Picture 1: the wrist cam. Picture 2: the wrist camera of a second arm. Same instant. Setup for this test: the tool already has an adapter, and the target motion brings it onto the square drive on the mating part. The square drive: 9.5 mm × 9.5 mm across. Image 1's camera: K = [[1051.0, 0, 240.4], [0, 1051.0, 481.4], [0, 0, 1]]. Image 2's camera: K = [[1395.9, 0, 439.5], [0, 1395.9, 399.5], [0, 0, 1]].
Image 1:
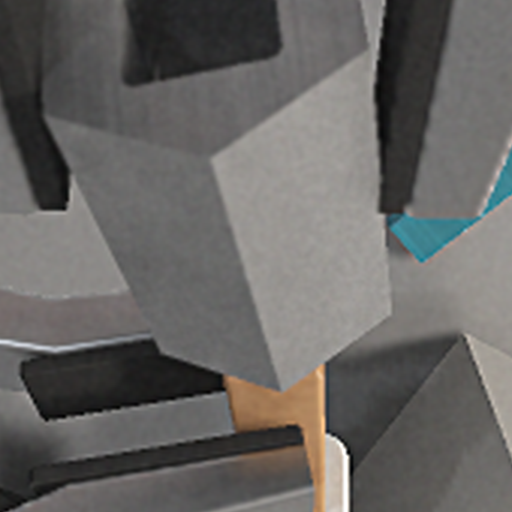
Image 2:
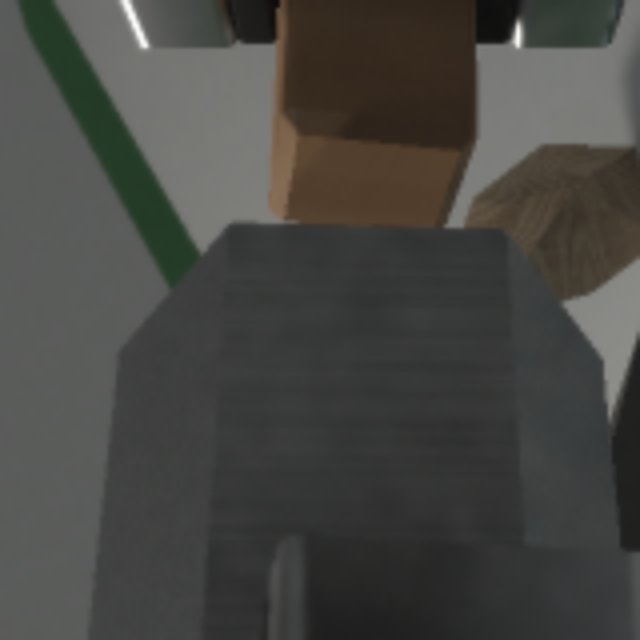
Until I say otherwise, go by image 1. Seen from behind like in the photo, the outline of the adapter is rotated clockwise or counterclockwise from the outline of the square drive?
counterclockwise

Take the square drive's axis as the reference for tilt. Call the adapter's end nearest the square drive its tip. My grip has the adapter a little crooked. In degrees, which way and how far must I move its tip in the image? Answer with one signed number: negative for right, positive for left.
6°
